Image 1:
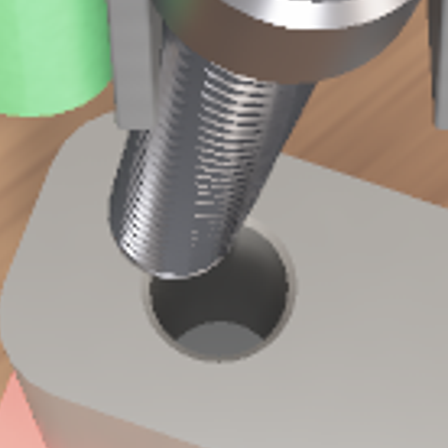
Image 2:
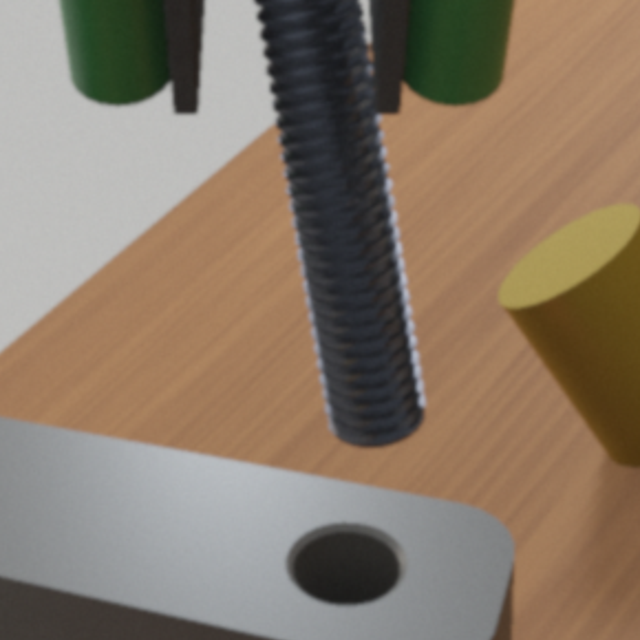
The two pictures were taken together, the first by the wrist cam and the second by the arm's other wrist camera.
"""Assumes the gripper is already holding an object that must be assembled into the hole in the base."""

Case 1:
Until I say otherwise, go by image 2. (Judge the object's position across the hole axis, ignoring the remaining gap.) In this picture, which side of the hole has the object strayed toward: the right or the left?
It has strayed toward the right.

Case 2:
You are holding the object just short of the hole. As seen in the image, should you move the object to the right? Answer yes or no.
No

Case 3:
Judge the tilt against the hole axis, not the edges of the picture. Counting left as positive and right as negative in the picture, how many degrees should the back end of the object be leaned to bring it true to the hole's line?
-7.6°
